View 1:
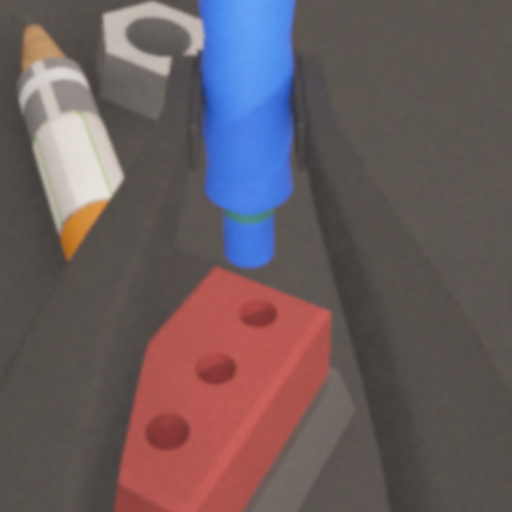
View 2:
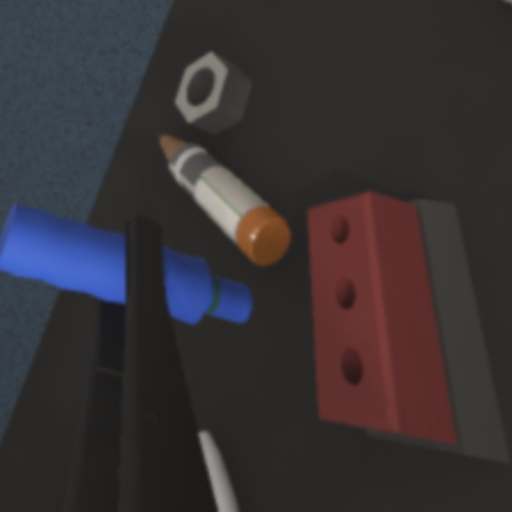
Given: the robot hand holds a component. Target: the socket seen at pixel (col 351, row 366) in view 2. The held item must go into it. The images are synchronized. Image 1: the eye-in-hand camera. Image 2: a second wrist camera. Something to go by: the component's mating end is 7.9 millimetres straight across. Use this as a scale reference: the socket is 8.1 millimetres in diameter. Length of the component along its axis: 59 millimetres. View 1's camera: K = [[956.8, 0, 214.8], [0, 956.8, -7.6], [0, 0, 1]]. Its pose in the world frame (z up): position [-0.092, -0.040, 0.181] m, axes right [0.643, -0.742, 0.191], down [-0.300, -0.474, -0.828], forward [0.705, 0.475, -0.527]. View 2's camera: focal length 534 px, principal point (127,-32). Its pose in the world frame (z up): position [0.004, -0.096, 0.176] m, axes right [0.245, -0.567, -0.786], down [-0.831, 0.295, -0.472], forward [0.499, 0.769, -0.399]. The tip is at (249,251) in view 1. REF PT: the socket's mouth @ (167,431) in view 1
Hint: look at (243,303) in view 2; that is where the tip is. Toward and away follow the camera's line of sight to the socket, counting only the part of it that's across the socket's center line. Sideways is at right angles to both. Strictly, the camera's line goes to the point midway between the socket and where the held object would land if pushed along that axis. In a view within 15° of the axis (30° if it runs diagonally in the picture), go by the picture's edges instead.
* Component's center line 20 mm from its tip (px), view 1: (247,143)
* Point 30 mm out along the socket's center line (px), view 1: (159,303)
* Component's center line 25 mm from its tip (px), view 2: (146,275)
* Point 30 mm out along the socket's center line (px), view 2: (254,343)
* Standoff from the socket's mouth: 42 mm
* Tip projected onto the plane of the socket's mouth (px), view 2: (388,339)
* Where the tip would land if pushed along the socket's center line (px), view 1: (251,440)
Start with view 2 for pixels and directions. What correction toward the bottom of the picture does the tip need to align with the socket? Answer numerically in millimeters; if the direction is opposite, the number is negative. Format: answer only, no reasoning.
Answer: 8
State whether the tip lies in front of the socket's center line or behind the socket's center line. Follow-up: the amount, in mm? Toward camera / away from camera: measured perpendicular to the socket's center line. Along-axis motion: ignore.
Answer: 13 mm in front
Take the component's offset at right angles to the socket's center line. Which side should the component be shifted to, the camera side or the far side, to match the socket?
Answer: The far side, 13 mm.
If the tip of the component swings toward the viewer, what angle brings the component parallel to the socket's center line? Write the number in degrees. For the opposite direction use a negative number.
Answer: -1.5
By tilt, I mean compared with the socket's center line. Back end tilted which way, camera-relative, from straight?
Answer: Away from the camera.
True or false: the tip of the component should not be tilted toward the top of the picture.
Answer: False
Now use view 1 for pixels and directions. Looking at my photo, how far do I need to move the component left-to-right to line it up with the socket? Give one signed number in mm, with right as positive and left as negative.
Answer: -15 mm
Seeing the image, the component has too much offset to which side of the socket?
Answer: The right
